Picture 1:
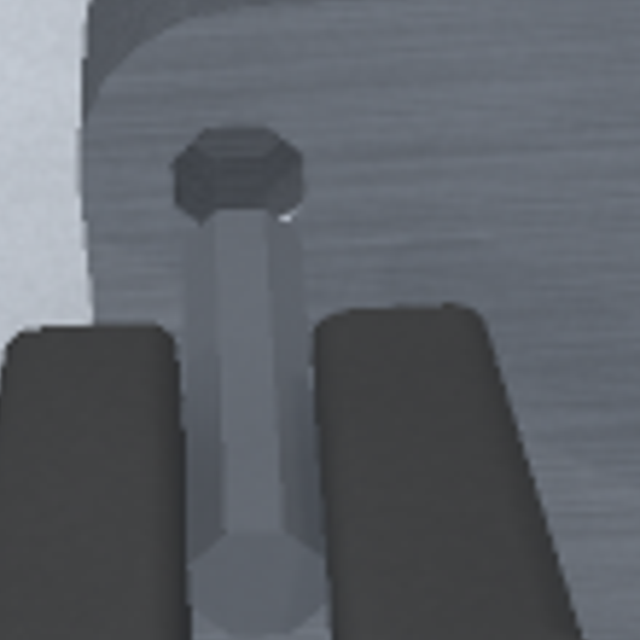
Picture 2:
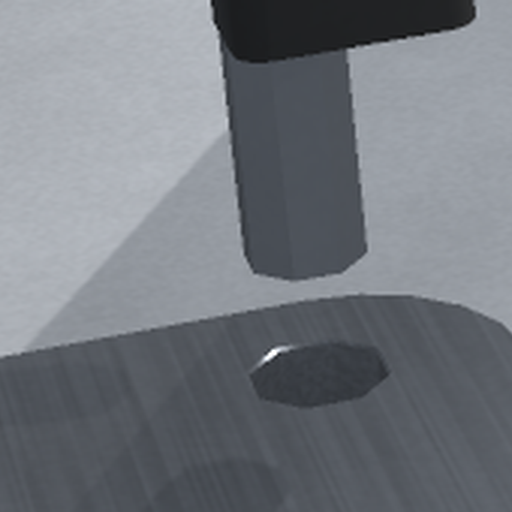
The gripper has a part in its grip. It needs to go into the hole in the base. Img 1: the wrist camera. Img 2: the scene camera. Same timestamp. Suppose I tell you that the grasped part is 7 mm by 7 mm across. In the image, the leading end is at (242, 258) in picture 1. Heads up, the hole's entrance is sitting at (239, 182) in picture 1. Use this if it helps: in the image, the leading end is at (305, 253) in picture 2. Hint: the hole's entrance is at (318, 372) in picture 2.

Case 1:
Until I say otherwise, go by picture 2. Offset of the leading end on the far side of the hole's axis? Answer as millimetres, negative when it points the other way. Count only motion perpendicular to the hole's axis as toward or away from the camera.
0.0
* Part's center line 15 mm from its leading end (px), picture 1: (250, 417)
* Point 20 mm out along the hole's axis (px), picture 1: (248, 383)
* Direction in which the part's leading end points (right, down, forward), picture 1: [0.00, -0.55, 0.83]
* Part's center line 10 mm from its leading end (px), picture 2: (288, 100)
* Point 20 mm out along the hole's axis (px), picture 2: (285, 69)
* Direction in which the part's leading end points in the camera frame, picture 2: [0.10, 0.91, 0.39]
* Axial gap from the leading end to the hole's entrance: 8.0 mm
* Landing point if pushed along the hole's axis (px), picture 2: (318, 372)
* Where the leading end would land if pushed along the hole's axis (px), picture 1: (239, 182)
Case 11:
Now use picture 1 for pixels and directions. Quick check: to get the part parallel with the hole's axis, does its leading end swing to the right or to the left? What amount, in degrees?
0 degrees
